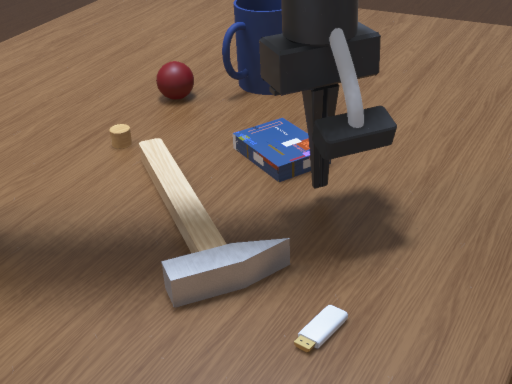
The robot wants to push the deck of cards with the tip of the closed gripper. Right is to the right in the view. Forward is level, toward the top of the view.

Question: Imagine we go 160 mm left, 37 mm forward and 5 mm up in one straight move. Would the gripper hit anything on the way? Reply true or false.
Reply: true
